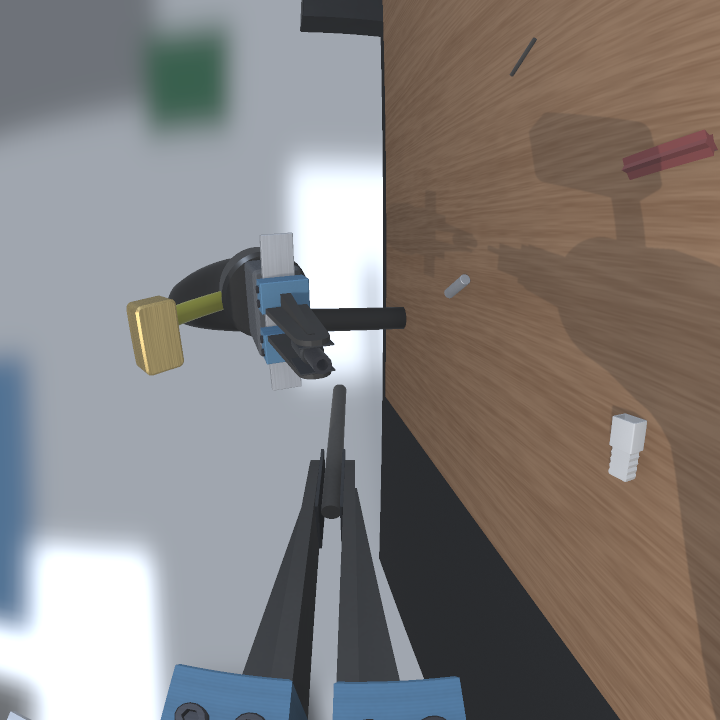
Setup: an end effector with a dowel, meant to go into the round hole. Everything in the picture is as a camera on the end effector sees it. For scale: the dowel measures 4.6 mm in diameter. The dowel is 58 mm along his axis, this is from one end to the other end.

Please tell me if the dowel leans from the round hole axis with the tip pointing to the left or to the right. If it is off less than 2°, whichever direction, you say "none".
Right

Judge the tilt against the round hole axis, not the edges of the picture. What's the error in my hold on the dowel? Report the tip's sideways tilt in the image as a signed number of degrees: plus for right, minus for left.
21°

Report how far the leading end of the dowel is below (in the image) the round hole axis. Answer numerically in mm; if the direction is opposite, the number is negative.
2

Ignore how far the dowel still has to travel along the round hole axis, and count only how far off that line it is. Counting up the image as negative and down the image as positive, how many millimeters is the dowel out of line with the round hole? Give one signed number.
+2 mm

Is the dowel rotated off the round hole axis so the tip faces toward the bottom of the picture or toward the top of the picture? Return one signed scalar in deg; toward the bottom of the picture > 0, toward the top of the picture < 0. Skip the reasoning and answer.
-6
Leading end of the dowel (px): [339, 390]
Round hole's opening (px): [322, 364]
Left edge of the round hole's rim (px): [316, 365]
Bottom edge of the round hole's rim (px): [322, 370]
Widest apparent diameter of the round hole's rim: 12 px
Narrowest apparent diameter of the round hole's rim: 11 px
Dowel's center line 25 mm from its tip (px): [336, 431]
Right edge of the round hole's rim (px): [328, 364]
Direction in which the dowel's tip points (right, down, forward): [-0.01, -0.41, 0.91]
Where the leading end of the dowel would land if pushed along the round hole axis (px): [322, 369]
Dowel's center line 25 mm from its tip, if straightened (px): [366, 421]
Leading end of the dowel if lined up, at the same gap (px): [340, 385]
